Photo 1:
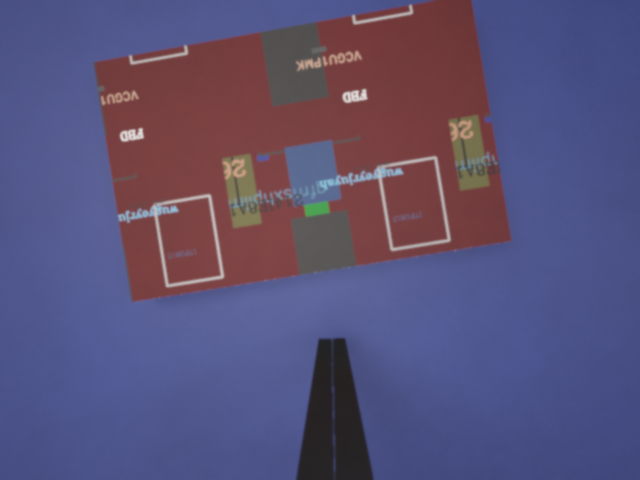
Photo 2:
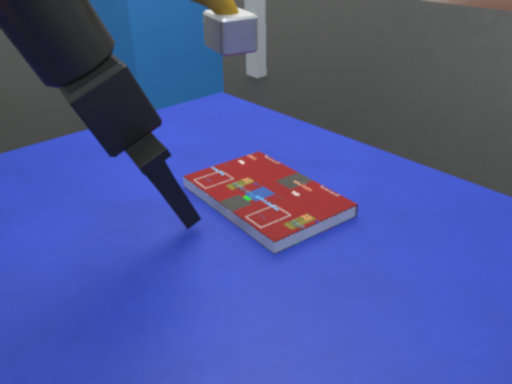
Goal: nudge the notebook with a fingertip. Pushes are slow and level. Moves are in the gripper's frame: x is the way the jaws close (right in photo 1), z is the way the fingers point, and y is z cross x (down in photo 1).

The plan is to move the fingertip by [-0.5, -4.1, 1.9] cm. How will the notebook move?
It slides along with almost no turn.
